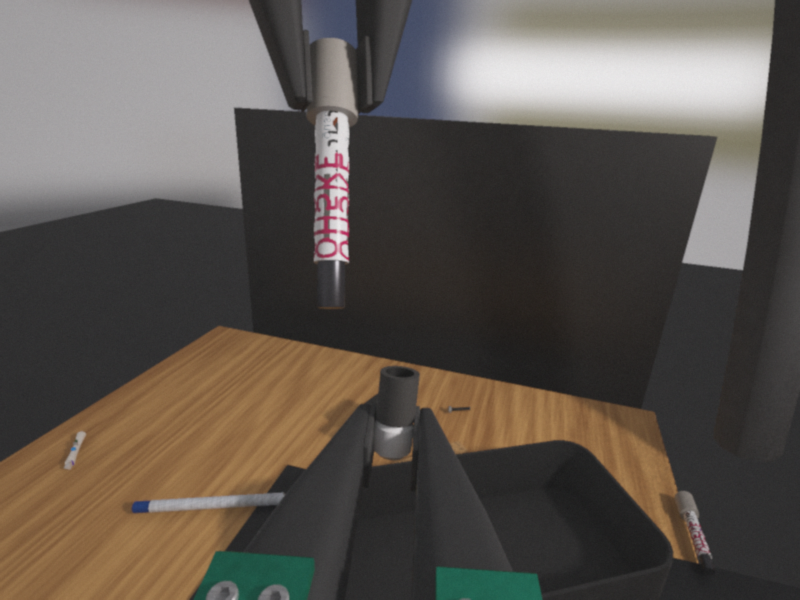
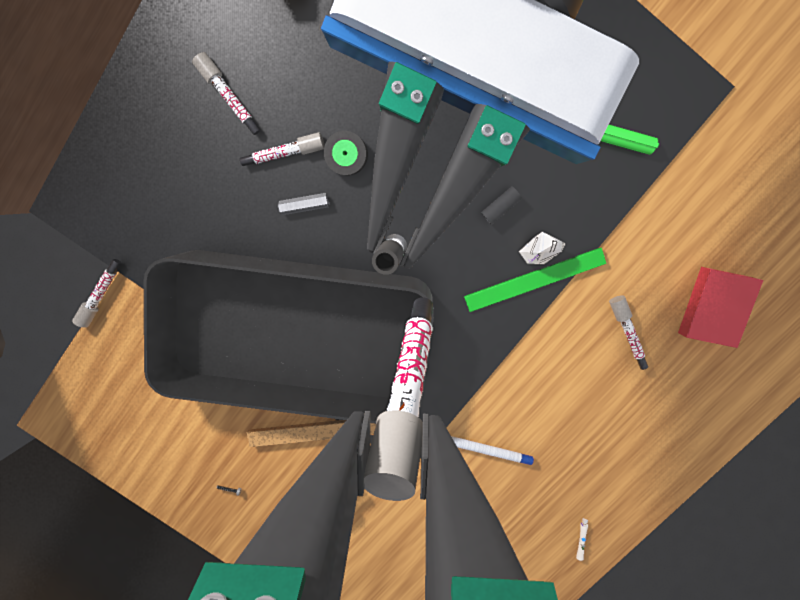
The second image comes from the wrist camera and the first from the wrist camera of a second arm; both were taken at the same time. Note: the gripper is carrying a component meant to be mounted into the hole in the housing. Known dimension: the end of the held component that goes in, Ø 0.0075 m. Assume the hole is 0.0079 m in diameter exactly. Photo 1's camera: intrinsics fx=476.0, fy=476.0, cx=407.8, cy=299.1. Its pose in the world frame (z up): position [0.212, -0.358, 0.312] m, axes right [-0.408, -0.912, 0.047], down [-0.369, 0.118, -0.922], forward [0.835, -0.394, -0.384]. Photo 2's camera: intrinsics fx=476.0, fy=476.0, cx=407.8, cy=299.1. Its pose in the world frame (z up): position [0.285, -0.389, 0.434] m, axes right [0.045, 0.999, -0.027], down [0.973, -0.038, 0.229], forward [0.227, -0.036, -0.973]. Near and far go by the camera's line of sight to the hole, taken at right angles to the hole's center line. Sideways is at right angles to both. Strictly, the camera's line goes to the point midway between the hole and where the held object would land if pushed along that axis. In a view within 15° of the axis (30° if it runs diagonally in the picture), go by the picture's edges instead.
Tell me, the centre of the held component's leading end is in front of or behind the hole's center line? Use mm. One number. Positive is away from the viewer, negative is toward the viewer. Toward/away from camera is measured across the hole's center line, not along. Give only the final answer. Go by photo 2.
3
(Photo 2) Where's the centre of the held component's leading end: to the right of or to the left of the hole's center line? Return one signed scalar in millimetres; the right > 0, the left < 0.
21
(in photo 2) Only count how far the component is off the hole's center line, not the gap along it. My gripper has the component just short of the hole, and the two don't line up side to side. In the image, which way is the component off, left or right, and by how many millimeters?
Right, 21 mm
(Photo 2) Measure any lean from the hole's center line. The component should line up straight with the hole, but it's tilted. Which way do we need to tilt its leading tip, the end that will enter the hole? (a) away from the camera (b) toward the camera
a
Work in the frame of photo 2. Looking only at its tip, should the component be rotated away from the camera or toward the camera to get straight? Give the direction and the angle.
Away from the camera, 16°
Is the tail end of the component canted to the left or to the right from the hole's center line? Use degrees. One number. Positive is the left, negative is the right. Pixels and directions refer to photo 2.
-7
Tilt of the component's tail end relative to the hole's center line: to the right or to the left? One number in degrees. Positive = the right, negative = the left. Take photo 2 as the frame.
7
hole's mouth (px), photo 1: [400, 372]
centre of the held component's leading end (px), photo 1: [331, 307]
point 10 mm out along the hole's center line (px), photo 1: [403, 336]
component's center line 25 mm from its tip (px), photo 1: [331, 218]
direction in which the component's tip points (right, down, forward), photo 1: [0.01, 1.00, -0.10]
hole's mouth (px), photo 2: [385, 261]
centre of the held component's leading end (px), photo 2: [423, 304]
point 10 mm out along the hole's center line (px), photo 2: [379, 270]
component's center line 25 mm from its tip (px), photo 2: [414, 352]
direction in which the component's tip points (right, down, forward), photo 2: [0.15, -0.65, 0.75]
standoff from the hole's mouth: 15 mm
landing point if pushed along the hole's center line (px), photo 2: [428, 289]
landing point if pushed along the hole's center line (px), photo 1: [327, 360]
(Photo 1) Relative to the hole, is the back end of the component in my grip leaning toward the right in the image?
No
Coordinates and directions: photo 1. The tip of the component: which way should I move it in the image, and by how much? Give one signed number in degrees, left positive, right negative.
5°
